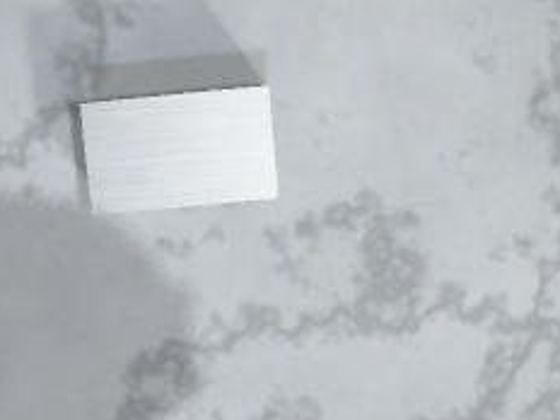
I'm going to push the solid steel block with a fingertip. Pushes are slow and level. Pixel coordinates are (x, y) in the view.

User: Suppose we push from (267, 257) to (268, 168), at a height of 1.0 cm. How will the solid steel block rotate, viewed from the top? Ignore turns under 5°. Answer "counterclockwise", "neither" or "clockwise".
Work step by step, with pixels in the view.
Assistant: In the view, it goes mostly up.
The center of mass is at (181, 147).
The push's line passes right of the center of mass.
Pushing up, right of the center of mass, turns it counterclockwise.
Answer: counterclockwise
